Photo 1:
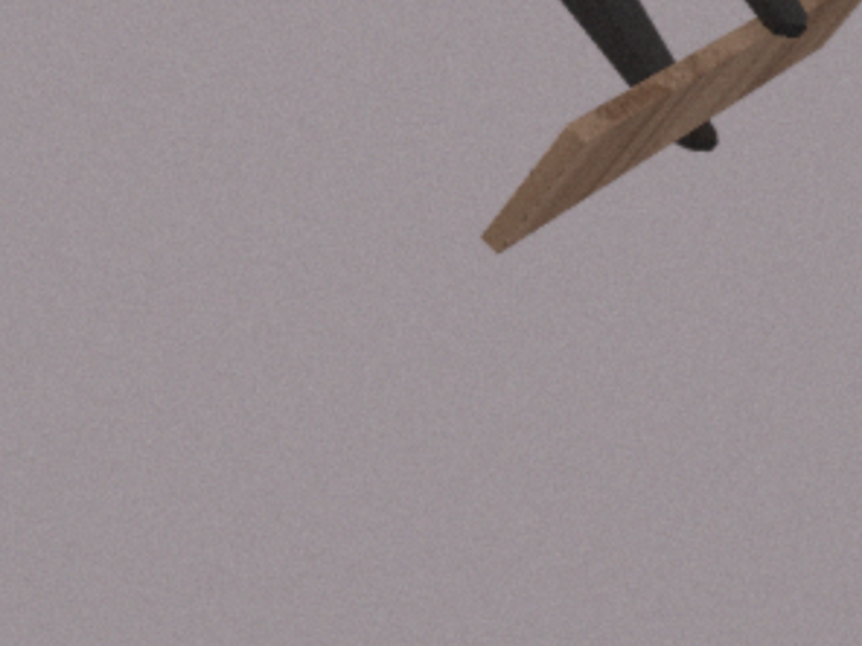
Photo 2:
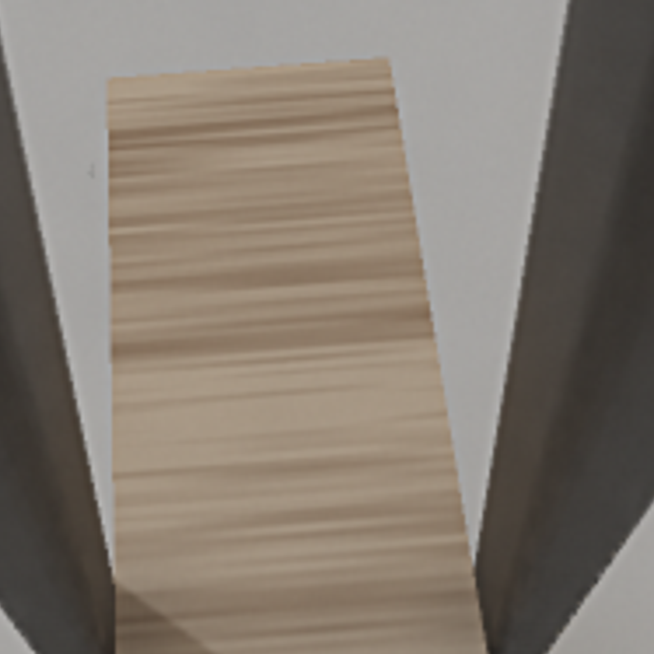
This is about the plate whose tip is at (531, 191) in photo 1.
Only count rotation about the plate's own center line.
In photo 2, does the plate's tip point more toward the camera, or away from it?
away
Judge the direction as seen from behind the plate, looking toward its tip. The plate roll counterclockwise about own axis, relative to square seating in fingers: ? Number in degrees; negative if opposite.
2.1
